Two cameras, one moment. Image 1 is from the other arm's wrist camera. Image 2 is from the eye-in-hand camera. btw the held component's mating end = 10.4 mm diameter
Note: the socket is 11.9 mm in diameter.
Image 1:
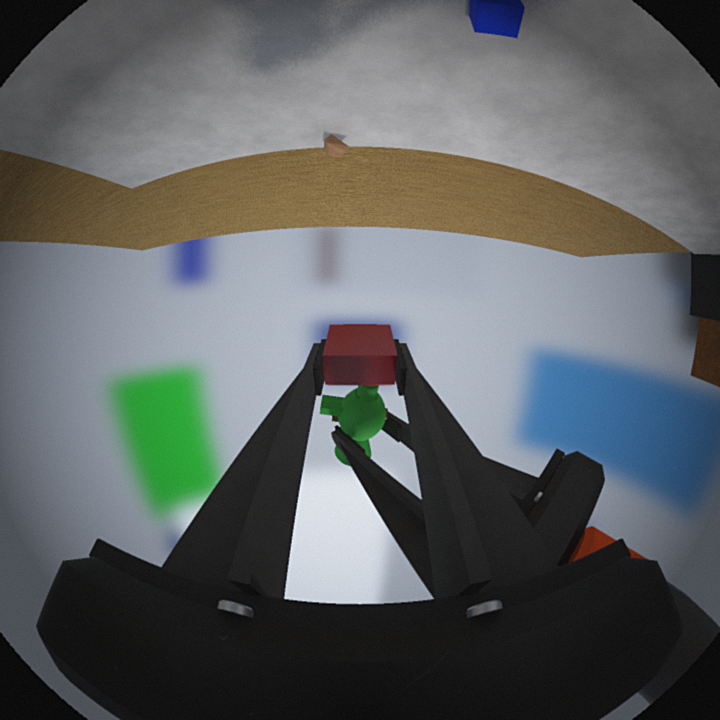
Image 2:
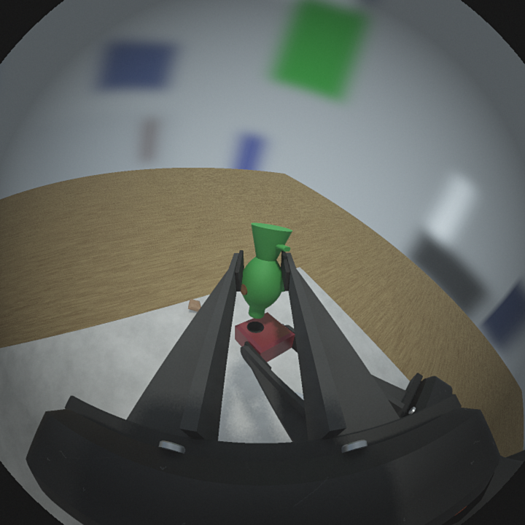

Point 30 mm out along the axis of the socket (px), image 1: (368, 410)
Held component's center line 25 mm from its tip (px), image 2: (262, 279)
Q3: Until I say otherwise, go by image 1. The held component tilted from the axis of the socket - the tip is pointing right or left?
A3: Right
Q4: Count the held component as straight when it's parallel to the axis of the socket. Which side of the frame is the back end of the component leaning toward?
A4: Left
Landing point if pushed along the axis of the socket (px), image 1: (369, 363)
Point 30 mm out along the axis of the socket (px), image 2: (258, 290)
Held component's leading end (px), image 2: (256, 314)
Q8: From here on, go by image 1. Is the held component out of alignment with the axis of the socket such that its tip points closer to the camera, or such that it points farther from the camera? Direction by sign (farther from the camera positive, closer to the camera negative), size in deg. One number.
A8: -2
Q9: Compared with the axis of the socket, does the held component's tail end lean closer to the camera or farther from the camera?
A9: Farther
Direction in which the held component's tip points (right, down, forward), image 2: [-0.16, 0.94, 0.28]
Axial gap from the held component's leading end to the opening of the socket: 11.2 mm
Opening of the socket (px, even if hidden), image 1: (369, 363)
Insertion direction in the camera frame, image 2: [-0.07, 0.91, 0.41]
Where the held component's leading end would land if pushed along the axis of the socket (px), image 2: (255, 327)
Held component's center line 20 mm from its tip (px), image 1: (362, 410)
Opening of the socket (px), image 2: (255, 327)
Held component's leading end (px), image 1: (369, 382)
